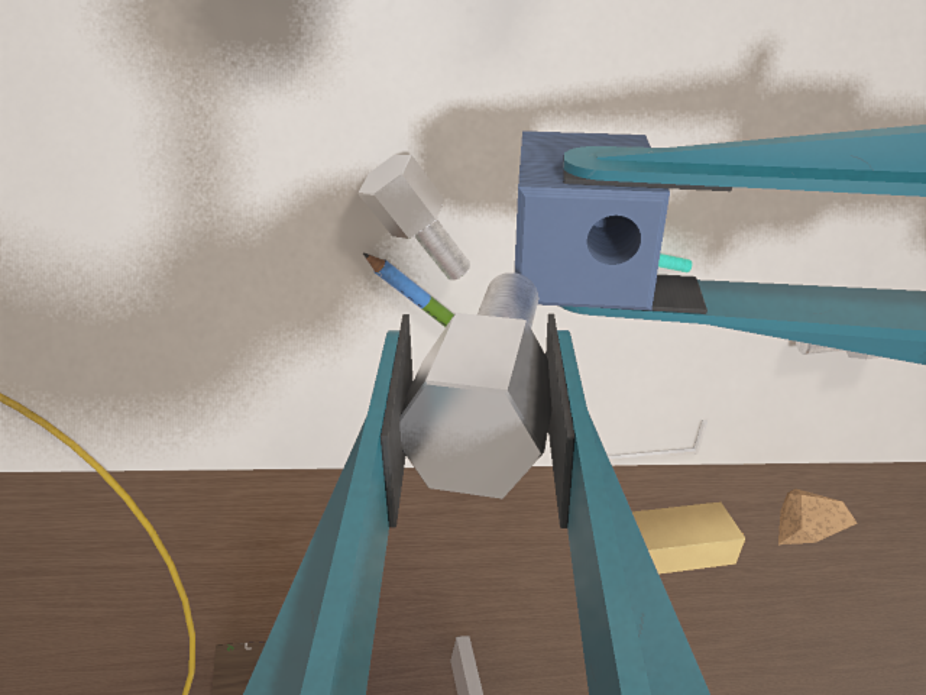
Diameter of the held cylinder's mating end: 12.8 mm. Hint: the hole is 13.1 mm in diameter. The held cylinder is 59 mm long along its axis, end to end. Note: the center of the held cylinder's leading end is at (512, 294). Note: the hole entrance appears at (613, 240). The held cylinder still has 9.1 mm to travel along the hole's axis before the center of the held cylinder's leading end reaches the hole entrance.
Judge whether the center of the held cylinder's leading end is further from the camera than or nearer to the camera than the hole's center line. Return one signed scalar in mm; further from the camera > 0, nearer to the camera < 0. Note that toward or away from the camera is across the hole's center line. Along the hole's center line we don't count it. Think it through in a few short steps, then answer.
Tip at (512, 294), hole at (613, 240)
Gap along the axis ≈ 9.1 mm
Pushed straight in, it lands at (514, 278)
Its miss has a component of 30.3 px further from the camera
Scale that way ≈ 3.66 px/mm
Offset = 30.3 / 3.66 = 8.3 mm
So: 8.3

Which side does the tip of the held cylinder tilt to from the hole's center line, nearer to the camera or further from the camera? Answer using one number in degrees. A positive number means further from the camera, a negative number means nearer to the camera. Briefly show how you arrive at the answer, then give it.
Tip at (512, 294)
50 mm back along its center line: (474, 414)
If it were straight, that would be at (504, 418)
The difference has a component of 4.8 px nearer to the camera
At about 4.33 px/mm, that's 4.8 / 4.33 = 1.1 mm
Its back end leans asin(1.1 / 50) = 1° that way, so its tip points further from the camera
So: 1

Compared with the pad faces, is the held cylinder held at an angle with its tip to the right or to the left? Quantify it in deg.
right, 10 degrees
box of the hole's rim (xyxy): [586, 215, 641, 264]
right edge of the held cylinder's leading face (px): (535, 294)
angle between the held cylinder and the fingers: 10 degrees
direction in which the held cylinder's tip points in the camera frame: [0.20, -0.51, 0.84]
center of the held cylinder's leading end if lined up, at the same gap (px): (617, 256)
